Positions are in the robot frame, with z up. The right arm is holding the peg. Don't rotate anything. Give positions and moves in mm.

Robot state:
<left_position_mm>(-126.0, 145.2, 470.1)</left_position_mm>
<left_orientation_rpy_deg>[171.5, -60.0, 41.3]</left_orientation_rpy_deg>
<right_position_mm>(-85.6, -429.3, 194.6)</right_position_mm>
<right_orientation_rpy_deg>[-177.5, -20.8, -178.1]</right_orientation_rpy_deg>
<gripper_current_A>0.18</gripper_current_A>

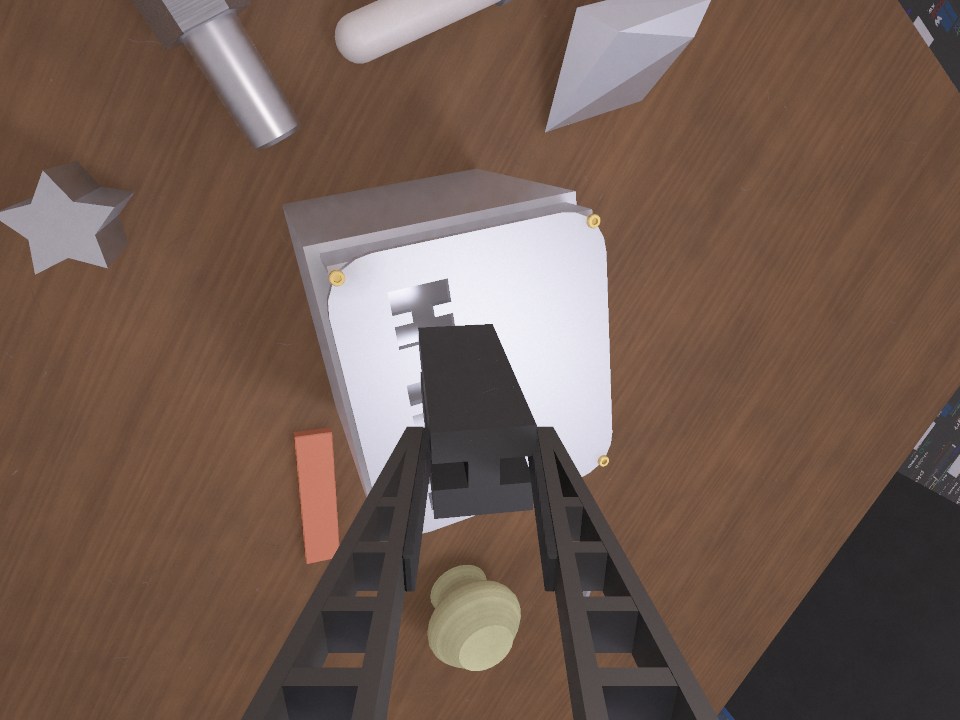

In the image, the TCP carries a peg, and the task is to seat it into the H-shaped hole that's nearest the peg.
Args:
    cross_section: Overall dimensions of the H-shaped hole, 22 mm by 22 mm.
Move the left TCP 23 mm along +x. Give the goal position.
(-103.0, 145.2, 470.1)
